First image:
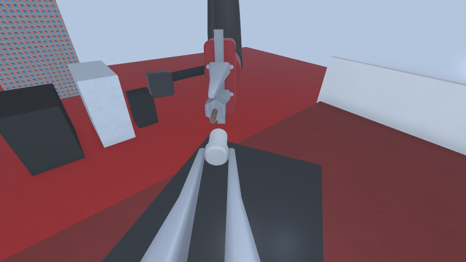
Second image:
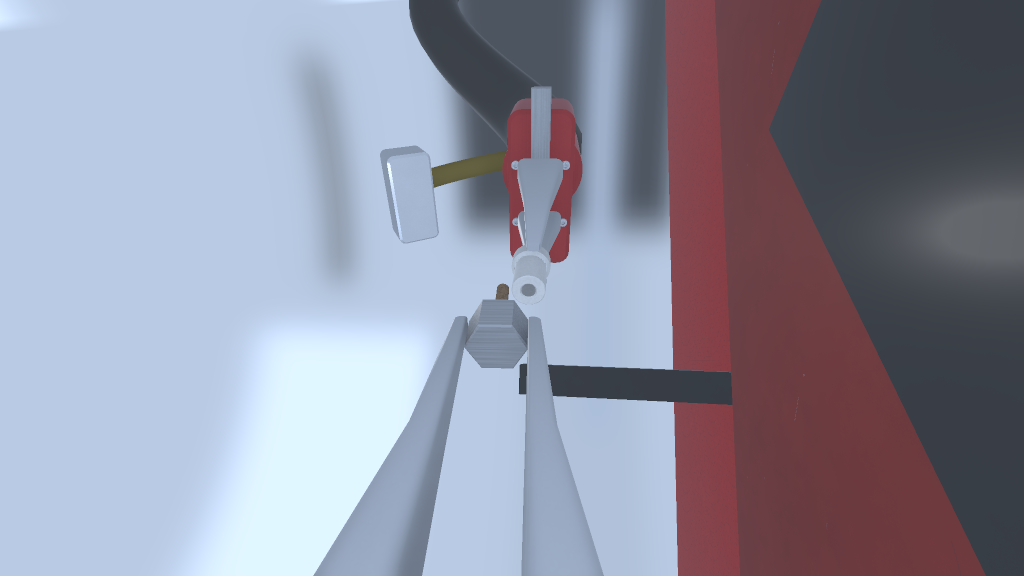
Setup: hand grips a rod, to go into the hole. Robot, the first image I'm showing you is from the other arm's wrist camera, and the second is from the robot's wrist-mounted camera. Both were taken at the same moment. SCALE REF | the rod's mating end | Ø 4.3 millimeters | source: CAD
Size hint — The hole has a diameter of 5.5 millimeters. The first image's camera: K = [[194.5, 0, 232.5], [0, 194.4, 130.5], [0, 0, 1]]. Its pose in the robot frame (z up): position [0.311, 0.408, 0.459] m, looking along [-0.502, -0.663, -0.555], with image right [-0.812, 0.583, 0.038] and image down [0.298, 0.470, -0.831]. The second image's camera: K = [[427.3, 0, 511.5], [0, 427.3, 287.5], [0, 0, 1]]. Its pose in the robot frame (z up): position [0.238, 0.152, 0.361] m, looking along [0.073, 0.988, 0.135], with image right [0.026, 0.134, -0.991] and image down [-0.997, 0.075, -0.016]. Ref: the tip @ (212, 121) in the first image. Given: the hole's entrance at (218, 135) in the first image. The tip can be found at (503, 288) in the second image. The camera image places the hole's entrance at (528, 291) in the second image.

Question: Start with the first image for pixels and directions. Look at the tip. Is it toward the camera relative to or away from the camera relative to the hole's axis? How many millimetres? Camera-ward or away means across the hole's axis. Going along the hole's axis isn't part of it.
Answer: Toward, 8 mm
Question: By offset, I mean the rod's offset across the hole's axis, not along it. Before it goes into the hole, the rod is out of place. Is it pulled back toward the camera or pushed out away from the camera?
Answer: Pulled back
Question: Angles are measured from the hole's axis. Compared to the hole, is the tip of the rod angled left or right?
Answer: Left.
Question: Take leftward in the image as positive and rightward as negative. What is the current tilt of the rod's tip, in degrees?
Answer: 2°
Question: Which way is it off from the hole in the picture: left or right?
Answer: Left
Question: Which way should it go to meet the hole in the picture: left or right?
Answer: Right
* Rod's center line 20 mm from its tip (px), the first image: (215, 110)
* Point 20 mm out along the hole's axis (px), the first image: (220, 122)
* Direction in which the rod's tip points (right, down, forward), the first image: [-0.02, 0.49, -0.87]
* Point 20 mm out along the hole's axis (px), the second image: (525, 323)
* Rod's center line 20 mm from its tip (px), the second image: (499, 323)
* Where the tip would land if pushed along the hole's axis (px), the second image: (505, 279)
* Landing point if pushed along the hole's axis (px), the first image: (211, 125)
